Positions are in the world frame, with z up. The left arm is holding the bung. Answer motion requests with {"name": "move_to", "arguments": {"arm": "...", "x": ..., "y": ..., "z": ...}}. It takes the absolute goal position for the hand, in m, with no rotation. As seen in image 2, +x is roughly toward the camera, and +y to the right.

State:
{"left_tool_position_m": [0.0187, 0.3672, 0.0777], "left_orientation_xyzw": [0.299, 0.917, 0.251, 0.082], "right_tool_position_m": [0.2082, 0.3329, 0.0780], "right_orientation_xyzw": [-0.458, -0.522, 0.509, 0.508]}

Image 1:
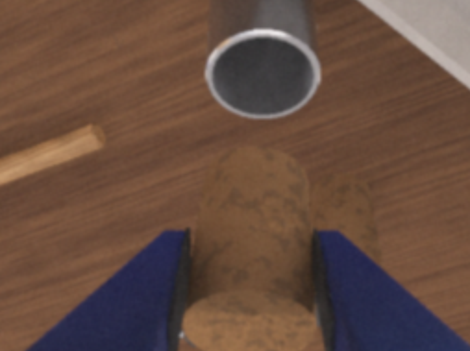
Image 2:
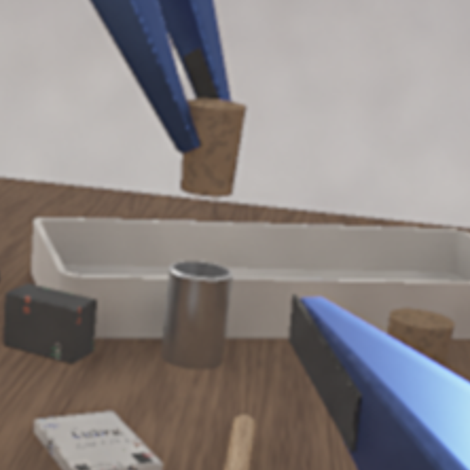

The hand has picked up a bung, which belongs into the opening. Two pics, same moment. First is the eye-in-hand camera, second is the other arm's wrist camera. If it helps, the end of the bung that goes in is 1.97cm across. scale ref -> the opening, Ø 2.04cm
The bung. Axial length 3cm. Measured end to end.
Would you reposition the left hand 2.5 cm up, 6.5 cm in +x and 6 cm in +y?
{"name": "move_to", "arguments": {"arm": "left", "x": 0.0837, "y": 0.4272, "z": 0.1027}}
